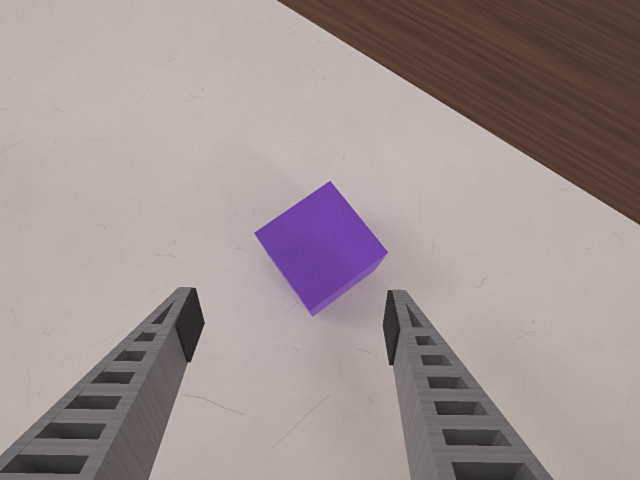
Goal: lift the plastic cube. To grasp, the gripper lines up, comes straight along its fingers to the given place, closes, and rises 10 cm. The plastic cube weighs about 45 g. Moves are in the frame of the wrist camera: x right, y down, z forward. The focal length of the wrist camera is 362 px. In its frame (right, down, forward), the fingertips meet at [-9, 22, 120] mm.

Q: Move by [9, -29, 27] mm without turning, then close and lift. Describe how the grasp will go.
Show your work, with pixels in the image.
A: Open fingertips: [245, 222] and [395, 224]
Their height above the table: 30 mm
Way in: clear.
The fingers overlap it by 20 mm from their tips.
Width at the pads: 51 mm
Once gripped, the pads press on it head-on.
Weight: about 45 g
Center of mass: [320, 253]
The pads can hold that.
Answer: It's held firmly, and lifts cleanly.
